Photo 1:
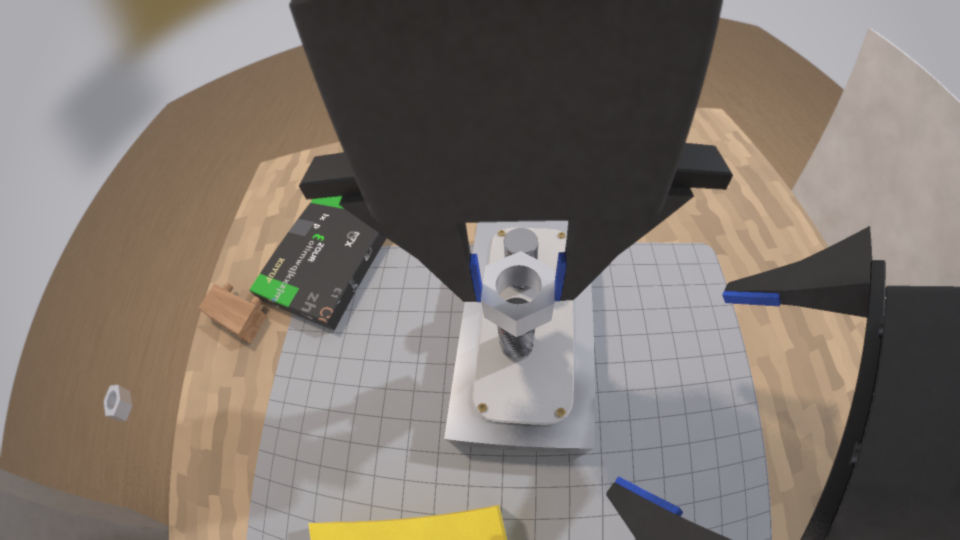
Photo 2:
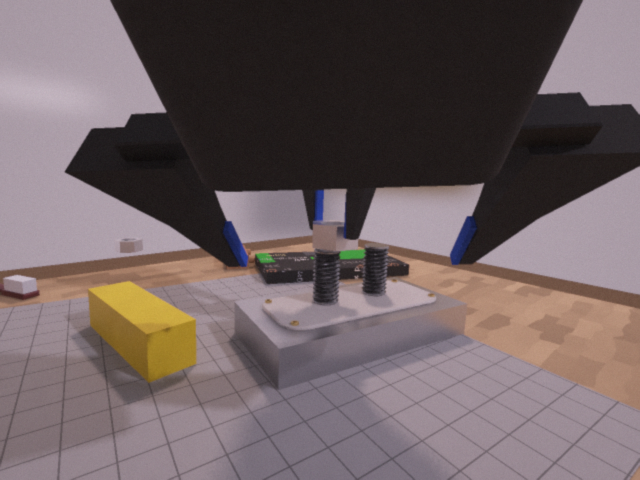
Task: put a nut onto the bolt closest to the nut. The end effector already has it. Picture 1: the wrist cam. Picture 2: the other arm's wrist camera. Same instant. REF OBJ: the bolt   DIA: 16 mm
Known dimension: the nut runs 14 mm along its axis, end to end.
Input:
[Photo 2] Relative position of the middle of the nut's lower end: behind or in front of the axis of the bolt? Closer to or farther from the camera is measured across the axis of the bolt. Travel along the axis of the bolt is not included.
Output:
Behind
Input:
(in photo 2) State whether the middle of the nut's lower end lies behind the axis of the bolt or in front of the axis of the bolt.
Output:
Behind
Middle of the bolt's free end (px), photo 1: (516, 313)
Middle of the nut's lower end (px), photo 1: (518, 302)
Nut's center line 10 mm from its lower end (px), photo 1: (518, 289)
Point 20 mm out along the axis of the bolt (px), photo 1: (515, 286)
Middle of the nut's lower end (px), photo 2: (334, 246)
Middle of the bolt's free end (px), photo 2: (327, 249)
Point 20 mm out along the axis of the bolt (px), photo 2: (328, 215)
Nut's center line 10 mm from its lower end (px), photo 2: (334, 229)
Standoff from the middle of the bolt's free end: 1.8 mm
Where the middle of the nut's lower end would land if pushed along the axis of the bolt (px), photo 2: (334, 249)
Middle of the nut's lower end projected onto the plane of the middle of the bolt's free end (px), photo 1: (518, 304)
